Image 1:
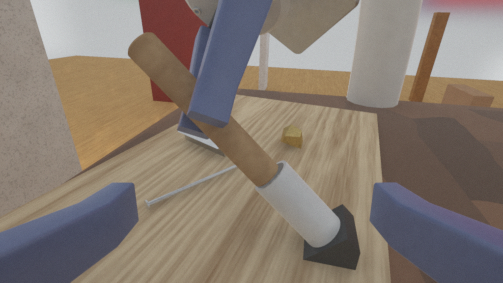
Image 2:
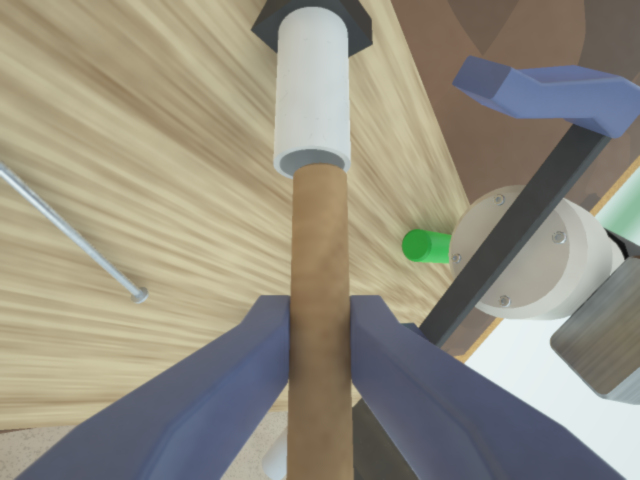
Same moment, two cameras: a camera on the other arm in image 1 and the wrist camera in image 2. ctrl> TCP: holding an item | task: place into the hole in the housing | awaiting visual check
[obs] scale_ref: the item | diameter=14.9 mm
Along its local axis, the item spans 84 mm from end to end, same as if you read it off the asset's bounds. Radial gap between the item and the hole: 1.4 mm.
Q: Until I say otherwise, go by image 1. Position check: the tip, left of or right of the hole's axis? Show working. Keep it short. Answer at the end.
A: Tip at [268, 176], hole at [270, 175]
Gap along the axis ≈ 1.1 mm
Pushed straight in, it lands at [269, 178]
Its miss has a component of 2.8 px left
Scale that way ≈ 2.0 px/mm
Offset = 2.8 / 2.0 = 1.4 mm
Answer: Left
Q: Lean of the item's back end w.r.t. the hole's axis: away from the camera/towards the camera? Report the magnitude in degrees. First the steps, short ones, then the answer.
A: If it were straight, the item would be seen about 73° from end-on
It's seen about 73° from end-on
Its back end leans 73 - 73 = 0°
Answer: 0 degrees
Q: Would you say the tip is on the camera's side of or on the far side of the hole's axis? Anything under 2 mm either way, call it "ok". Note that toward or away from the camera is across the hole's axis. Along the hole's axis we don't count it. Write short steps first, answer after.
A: Image 1: tip at [268, 176], hole at [270, 175]
Image 2: tip at [320, 173], hole at [312, 165]
Let g be the gap along the axis, d the offset away from image 1's camera, and s the offset to the right in image 1
s ≈ -1.4 mm
In image 1 it looks 0.2 mm out along the axis: 0.95 g + 0.3 d = 0.2
In image 2 it looks 2.2 mm across the axis (right is positive): -0.92 d + 0.39 s = 2.2
Solving: g = 1.2 mm, d = -3.0 mm
Answer: Camera's side
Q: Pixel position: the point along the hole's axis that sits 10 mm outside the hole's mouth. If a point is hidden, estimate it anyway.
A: [257, 161]
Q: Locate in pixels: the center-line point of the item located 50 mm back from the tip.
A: [195, 101]
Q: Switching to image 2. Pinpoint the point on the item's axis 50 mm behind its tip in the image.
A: [319, 364]
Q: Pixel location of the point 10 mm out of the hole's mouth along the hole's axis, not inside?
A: [311, 200]
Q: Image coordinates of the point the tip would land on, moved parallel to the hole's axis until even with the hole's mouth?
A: [320, 169]
